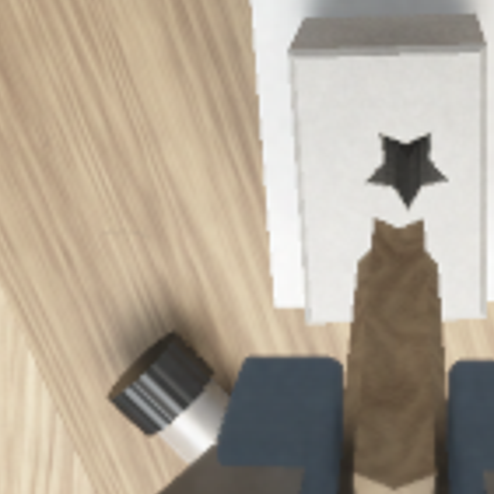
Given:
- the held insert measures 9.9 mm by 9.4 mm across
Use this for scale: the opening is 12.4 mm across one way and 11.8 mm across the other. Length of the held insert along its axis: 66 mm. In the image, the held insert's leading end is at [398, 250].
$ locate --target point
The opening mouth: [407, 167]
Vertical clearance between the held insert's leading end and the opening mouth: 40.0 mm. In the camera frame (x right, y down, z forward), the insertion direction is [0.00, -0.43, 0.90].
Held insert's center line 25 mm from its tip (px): [396, 324]
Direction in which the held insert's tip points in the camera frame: [0.00, -0.43, 0.90]
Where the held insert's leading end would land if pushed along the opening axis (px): [399, 168]
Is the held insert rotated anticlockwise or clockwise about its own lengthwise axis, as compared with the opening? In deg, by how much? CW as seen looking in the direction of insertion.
3° clockwise
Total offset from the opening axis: 1.1 mm
